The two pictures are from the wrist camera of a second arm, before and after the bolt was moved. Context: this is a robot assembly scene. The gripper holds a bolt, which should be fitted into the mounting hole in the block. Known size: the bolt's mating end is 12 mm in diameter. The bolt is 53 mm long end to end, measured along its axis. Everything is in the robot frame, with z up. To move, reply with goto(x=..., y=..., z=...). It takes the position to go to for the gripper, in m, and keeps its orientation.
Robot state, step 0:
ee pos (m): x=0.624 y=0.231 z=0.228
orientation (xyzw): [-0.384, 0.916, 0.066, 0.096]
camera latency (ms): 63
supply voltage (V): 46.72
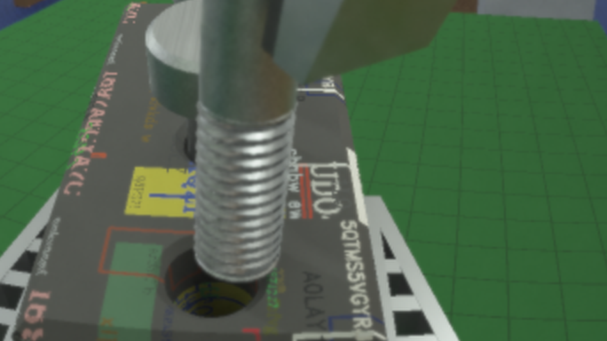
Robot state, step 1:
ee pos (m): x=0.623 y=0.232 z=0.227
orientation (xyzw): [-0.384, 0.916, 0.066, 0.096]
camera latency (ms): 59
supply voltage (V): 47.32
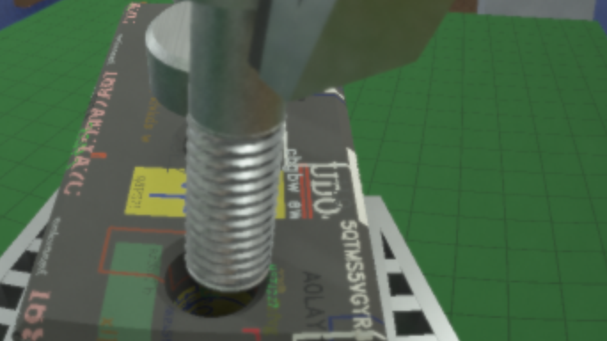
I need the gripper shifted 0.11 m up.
goto(x=0.623, y=0.232, z=0.337)
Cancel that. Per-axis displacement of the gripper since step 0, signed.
x=-0.001 y=0.001 z=-0.001
